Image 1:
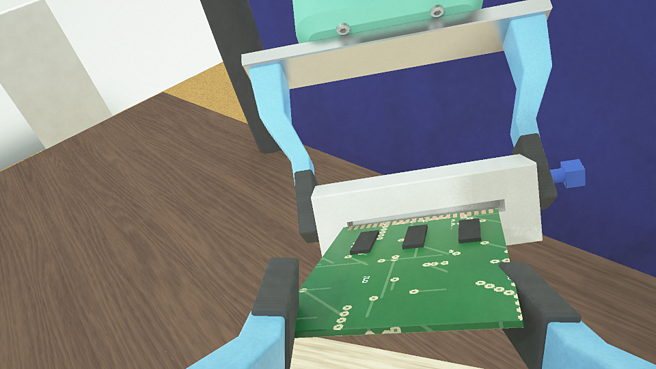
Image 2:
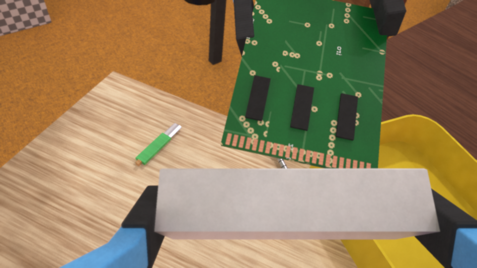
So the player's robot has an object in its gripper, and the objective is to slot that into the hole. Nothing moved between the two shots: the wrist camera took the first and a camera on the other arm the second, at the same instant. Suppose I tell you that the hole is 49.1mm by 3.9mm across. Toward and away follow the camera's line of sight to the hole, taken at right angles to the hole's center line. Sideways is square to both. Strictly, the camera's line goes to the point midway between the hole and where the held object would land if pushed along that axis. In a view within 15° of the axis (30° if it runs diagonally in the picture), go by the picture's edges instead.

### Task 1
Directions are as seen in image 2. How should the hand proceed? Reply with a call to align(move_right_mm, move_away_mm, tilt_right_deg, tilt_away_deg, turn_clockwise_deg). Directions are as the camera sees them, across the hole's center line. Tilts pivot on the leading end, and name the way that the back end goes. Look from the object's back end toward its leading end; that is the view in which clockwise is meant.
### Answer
align(-3.0, 0.3, -12, -2, 3)
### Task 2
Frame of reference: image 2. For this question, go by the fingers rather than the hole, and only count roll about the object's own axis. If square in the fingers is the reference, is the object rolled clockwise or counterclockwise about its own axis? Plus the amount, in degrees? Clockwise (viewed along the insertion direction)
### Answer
counterclockwise, 14 degrees
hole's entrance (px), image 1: (425, 216)
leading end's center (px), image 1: (417, 220)
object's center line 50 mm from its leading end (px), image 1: (394, 299)
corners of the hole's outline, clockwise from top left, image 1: (346, 222), (504, 199), (505, 211), (348, 233)
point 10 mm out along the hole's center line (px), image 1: (429, 226)
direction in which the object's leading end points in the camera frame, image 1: [0.27, -0.25, 0.93]
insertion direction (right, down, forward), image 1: [0.07, -0.23, 0.97]
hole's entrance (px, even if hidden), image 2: (288, 178)
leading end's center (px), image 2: (297, 161)
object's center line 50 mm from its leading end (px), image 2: (318, 26)
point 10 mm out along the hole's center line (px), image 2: (286, 146)
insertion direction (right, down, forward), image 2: [0.00, 0.93, -0.36]
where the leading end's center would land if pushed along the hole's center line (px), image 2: (298, 178)
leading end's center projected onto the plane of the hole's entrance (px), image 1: (415, 215)
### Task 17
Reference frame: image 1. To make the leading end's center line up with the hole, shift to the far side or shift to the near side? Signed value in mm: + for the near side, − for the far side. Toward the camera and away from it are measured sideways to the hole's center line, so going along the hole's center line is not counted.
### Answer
-1
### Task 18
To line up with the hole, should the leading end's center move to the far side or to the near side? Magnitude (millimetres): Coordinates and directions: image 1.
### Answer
far side, 1 mm
